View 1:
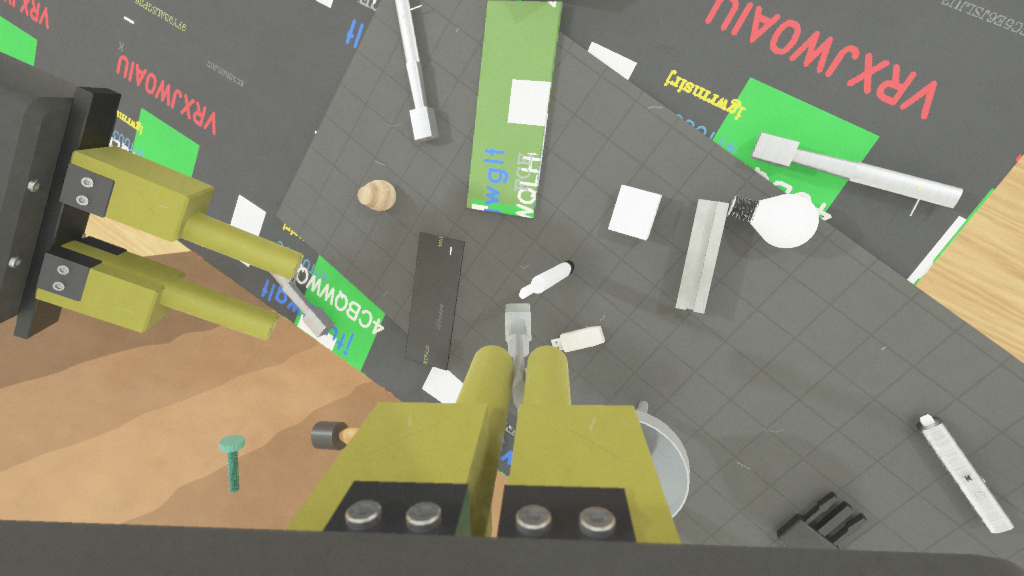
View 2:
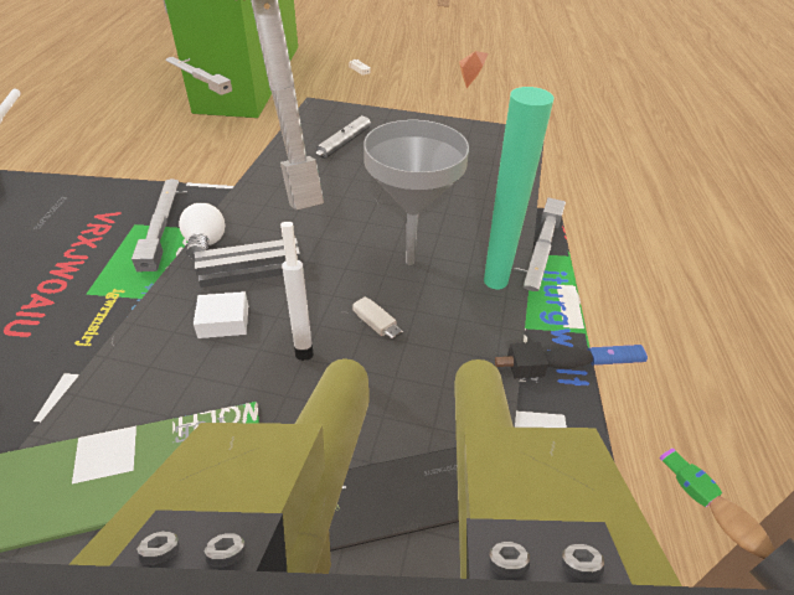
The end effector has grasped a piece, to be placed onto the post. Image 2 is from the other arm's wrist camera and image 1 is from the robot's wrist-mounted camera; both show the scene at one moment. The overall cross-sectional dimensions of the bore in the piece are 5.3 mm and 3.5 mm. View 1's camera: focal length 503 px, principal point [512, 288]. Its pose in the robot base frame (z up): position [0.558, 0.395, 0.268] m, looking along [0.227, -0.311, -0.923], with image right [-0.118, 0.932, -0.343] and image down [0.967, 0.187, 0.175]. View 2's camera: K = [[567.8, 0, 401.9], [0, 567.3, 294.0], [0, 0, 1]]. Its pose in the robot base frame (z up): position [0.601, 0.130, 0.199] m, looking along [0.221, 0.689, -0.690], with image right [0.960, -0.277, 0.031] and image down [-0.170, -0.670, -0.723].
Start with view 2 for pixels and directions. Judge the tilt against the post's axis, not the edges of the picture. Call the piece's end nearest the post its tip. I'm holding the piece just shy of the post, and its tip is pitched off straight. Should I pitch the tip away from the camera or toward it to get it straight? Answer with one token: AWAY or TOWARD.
AWAY
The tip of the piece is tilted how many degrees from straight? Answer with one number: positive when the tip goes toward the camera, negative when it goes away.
+19°
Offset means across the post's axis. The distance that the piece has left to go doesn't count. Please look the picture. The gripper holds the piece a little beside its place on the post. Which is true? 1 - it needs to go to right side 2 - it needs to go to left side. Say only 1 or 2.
2
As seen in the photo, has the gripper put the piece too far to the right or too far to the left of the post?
It has put it too far to the right.
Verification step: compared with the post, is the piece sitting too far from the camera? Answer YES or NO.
YES
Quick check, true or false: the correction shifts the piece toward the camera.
True
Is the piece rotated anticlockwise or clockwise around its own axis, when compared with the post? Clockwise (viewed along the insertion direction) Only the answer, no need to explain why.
anticlockwise
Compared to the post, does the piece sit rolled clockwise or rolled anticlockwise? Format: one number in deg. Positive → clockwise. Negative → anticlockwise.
-22
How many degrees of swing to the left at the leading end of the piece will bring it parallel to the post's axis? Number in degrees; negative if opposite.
5
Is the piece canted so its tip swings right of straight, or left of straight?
Right
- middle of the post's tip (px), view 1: [523, 293]
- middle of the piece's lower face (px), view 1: [517, 317]
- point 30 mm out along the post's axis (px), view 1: [499, 307]
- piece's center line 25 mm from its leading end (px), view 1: [518, 330]
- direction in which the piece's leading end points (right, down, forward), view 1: [0.01, -0.16, 0.99]
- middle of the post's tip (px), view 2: [286, 224]
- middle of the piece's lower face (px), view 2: [306, 204]
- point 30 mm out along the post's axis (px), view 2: [278, 161]
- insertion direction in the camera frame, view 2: [-0.03, 0.72, 0.69]
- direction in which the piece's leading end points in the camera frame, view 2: [0.13, 0.89, 0.44]
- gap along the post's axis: 7.8 mm
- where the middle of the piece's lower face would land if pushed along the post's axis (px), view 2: [308, 219]
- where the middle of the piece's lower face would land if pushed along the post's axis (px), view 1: [523, 313]
